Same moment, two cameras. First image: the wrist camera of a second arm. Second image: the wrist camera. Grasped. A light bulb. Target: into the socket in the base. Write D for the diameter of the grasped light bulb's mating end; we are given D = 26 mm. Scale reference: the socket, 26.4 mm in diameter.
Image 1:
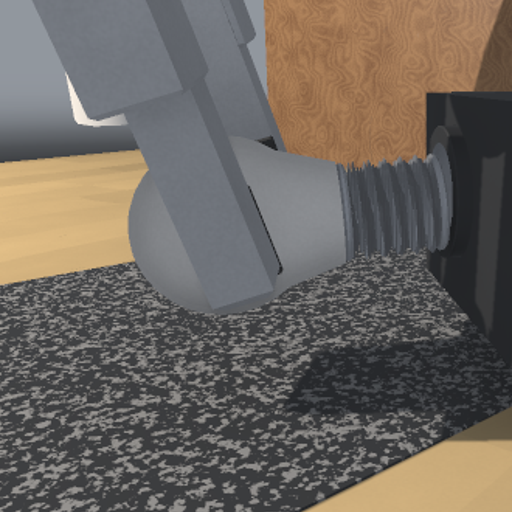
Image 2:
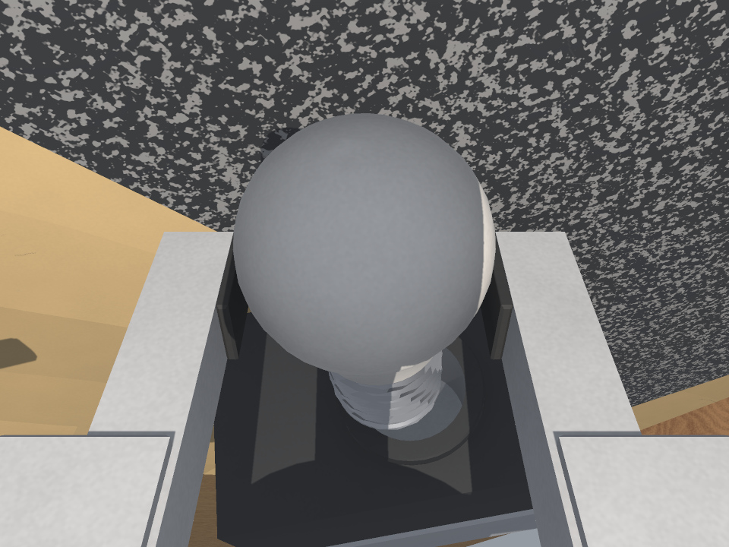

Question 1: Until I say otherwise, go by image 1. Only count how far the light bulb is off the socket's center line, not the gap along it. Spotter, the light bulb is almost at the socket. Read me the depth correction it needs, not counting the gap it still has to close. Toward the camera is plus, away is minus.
-4 mm

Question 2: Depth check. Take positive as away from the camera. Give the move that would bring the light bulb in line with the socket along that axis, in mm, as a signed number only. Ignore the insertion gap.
+4

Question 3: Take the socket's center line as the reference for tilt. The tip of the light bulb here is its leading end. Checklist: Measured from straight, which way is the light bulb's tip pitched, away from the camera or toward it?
The tip is pitched 2.5° toward the camera.

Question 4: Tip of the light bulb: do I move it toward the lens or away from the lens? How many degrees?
Away from the lens, 2.5°

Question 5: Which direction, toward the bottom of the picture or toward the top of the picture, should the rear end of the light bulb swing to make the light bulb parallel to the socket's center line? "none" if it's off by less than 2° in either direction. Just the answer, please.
up
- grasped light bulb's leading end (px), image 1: (439, 202)
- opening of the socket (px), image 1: (440, 192)
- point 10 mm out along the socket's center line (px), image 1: (403, 193)
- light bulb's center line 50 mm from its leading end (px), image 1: (242, 222)
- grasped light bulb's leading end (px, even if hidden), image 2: (388, 380)
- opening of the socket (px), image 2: (409, 385)
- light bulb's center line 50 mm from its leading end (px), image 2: (366, 259)
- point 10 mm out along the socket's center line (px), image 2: (406, 370)
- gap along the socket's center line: 1 mm
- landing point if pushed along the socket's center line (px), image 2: (388, 382)
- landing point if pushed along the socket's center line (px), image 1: (444, 201)

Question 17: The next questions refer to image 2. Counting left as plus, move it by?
-5 mm

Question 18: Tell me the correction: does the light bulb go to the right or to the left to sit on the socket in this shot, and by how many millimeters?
To the right, 5 millimeters

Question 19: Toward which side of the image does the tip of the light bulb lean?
Left
